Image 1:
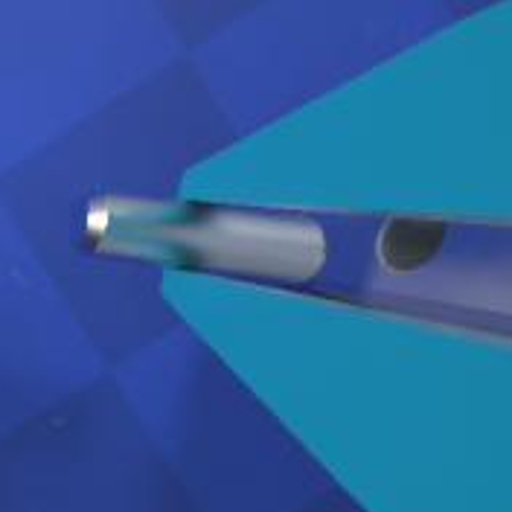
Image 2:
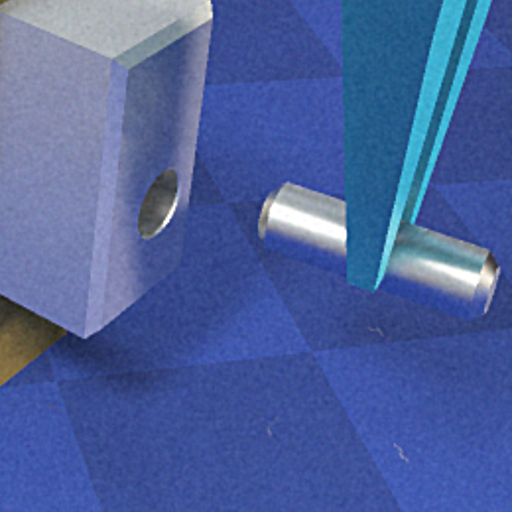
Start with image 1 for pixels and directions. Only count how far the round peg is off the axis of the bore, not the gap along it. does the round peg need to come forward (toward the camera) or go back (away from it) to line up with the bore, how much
back, 3.0 mm

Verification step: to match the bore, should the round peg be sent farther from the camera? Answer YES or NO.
YES

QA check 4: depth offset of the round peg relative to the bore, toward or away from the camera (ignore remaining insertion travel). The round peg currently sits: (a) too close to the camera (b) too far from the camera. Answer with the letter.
a

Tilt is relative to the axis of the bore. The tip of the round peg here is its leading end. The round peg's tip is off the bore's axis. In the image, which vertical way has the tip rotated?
Up

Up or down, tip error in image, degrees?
Up 9°

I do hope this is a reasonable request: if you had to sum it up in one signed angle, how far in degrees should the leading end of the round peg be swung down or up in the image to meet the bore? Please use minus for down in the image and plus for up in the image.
-9°

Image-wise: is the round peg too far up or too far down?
Too far down
